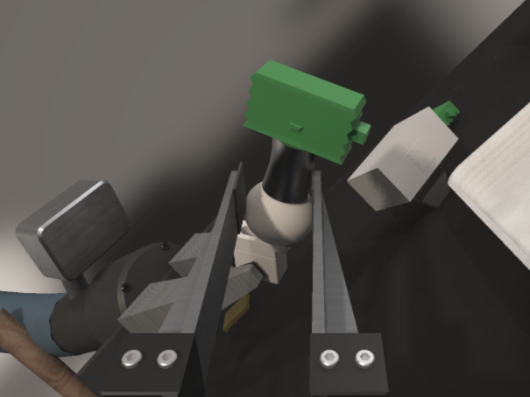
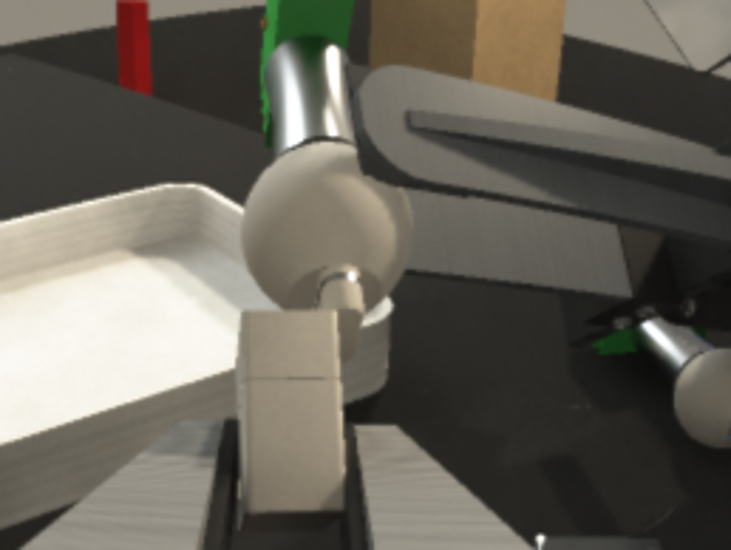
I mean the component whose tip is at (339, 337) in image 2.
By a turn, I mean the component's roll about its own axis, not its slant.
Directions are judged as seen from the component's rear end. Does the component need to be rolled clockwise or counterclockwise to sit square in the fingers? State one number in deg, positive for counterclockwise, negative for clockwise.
20
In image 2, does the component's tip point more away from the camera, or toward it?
toward
